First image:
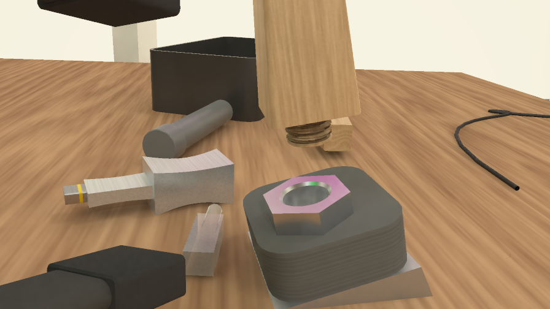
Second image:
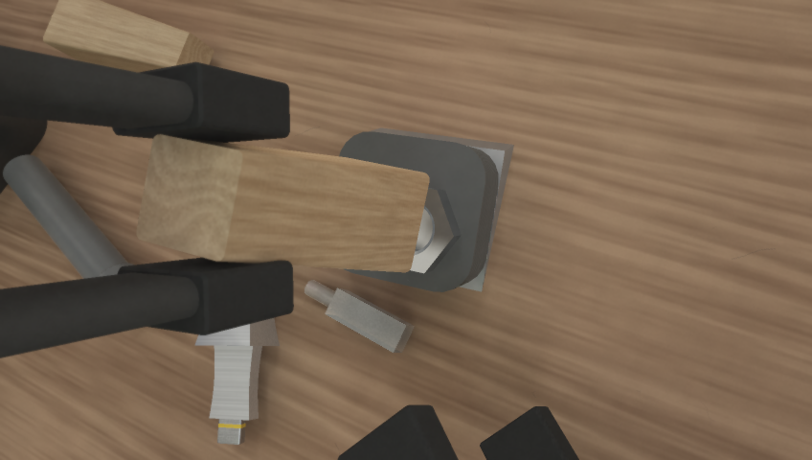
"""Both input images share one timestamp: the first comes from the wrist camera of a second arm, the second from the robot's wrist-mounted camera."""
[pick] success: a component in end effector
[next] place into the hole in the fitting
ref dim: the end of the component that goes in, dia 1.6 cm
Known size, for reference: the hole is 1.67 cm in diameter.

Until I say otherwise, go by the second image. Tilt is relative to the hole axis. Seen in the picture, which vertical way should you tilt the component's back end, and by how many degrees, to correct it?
Down, 3°
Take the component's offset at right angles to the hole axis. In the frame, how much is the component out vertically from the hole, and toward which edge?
4.6 mm, toward the top edge
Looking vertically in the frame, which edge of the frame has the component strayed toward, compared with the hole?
The top edge
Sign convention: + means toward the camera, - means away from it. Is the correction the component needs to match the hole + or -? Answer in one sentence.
The correction is -.
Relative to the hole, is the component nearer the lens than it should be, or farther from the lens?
Nearer
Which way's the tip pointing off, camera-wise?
Away from the camera.
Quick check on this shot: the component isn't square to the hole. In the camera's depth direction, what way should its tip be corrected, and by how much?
Toward the camera, 3°
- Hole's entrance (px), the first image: (305, 193)
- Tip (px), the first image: (309, 139)
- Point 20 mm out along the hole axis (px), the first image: (295, 141)
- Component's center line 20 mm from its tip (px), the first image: (304, 82)
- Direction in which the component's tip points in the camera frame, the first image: [0.12, 0.91, 0.40]
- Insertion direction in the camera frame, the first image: [0.19, 0.91, 0.37]
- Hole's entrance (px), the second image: (408, 227)
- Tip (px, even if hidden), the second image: (387, 215)
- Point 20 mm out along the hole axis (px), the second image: (383, 230)
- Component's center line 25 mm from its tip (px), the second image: (353, 211)
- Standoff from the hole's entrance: 19.5 mm
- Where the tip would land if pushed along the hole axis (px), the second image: (411, 213)
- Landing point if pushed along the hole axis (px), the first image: (318, 190)
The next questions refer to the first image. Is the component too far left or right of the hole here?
right
